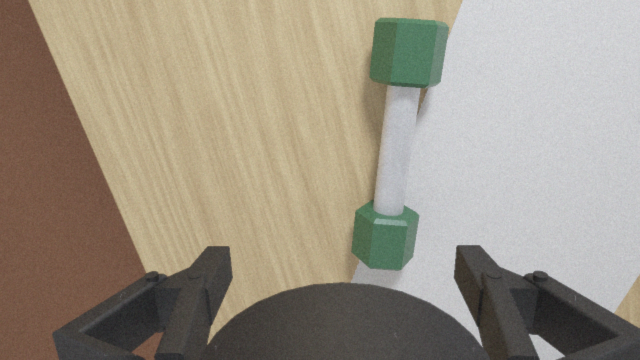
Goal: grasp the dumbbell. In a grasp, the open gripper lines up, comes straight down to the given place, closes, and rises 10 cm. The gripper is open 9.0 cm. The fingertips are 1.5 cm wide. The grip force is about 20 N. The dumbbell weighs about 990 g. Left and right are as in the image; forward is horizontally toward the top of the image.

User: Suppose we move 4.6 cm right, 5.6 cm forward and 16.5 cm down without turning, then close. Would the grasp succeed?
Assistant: No
